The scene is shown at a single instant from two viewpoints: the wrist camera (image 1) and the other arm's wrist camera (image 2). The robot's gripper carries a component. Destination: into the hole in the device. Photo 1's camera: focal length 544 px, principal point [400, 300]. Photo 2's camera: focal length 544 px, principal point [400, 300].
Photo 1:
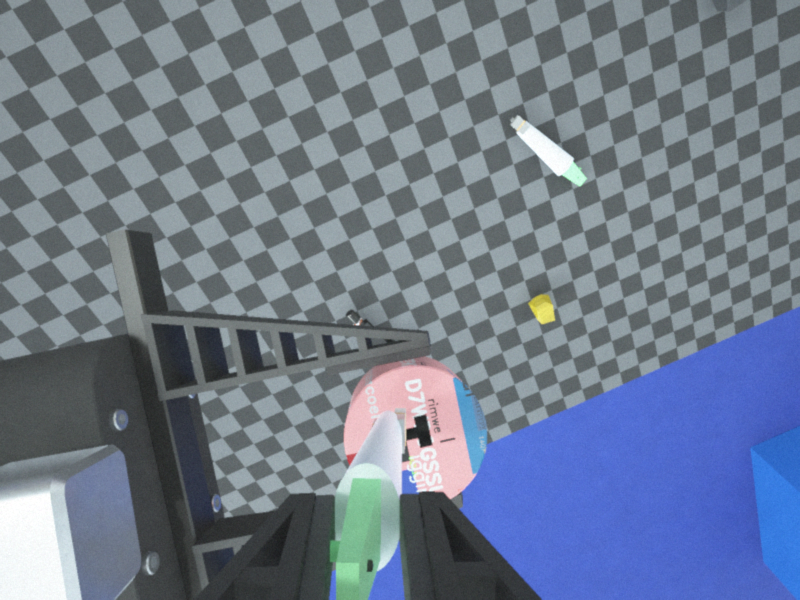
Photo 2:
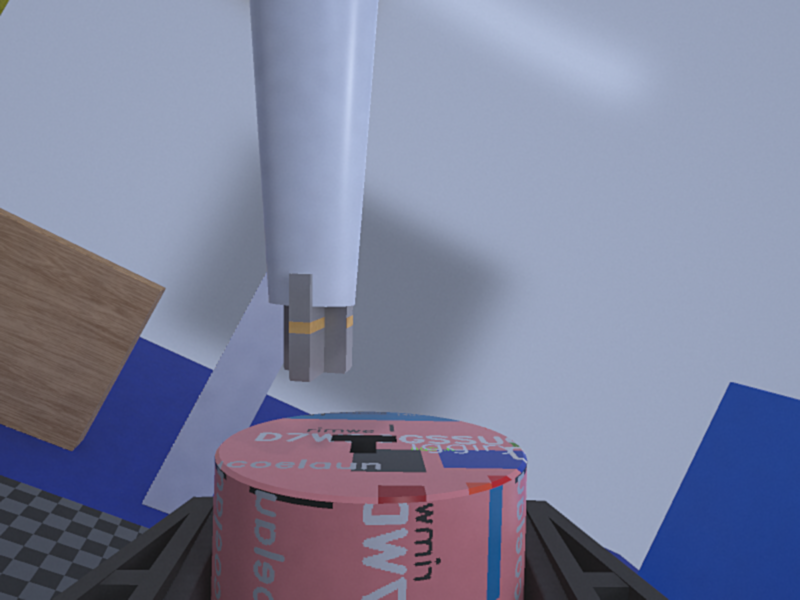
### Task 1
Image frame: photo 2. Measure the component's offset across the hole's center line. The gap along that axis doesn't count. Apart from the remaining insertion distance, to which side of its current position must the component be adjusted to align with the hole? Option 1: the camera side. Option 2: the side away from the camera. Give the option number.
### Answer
2
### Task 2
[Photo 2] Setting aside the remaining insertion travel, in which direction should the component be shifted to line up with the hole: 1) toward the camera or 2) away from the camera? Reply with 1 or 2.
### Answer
2
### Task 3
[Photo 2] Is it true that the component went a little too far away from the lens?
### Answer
No
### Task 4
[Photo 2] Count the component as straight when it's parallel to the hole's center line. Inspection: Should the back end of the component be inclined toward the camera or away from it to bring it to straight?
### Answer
The back end should be inclined 5° away from the camera.
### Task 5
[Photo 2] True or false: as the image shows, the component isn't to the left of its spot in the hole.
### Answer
False
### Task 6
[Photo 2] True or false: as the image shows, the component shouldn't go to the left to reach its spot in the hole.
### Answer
True
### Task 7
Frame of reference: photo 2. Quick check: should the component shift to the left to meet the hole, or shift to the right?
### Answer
It should shift to the right.
